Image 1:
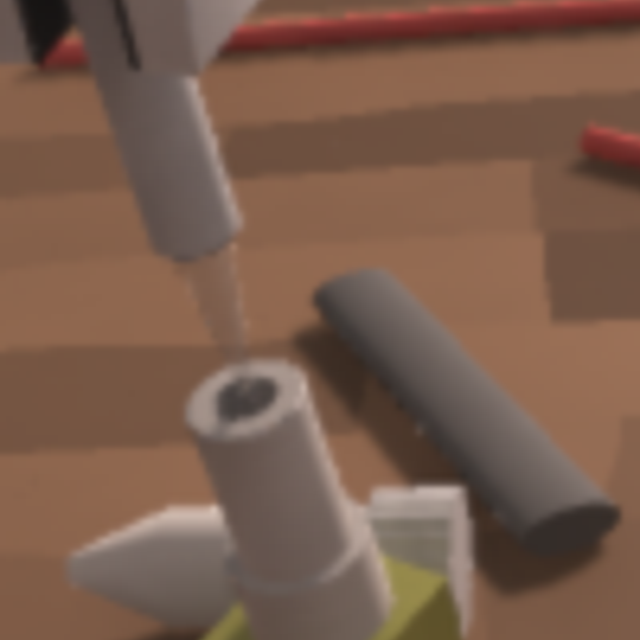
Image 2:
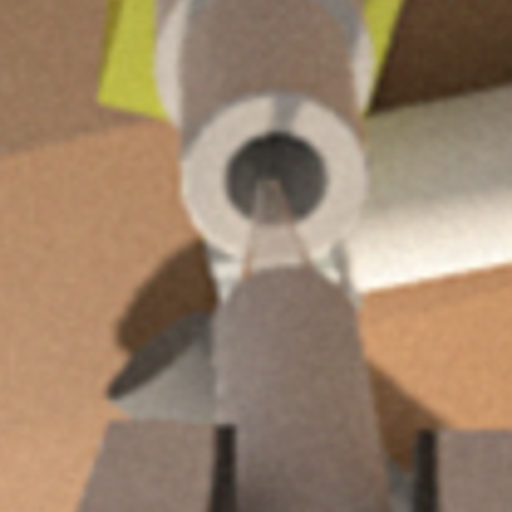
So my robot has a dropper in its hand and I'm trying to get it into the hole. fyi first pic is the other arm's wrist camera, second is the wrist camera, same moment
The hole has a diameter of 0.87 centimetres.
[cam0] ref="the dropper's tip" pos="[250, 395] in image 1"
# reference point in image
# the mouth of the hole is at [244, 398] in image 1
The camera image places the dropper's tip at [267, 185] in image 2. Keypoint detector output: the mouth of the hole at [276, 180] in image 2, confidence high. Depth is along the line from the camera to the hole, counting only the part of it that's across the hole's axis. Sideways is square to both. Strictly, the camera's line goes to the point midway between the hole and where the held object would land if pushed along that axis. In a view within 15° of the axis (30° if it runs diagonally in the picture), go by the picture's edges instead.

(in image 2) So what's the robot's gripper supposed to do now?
Move the dropper 1 mm to the right. Then push it straight in.
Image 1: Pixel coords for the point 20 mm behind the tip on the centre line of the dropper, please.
[205, 263]
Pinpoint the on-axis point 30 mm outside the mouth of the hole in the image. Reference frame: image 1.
[176, 201]
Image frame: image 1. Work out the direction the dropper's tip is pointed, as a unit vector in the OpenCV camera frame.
[0.16, 0.77, 0.61]
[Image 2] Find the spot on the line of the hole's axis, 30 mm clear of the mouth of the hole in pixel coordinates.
[294, 350]
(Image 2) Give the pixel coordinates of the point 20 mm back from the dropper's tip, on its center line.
[282, 302]
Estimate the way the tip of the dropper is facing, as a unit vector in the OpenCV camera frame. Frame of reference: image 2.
[-0.08, -0.57, 0.82]
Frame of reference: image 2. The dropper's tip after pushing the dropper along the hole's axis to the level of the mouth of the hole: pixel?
[267, 184]
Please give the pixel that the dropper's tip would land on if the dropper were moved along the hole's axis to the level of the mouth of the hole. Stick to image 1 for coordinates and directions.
[250, 396]
